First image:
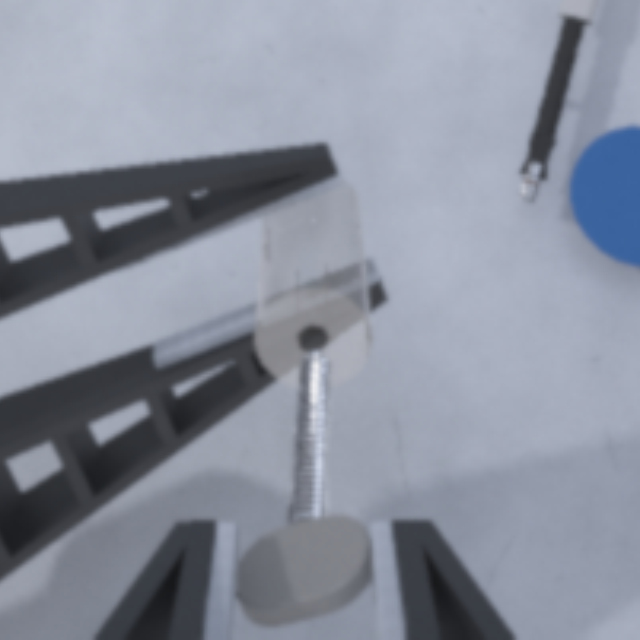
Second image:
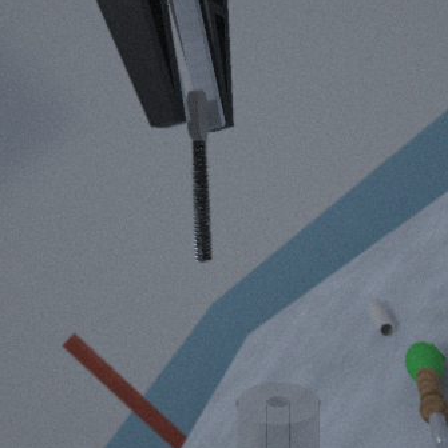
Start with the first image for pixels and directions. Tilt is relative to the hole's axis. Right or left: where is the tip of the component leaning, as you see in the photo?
right
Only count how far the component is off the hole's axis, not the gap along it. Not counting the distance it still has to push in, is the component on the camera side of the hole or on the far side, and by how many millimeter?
On the camera side, 17.4 mm.
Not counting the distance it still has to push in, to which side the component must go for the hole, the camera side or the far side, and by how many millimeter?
To the far side, 17.4 mm.
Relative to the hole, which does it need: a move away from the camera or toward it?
away
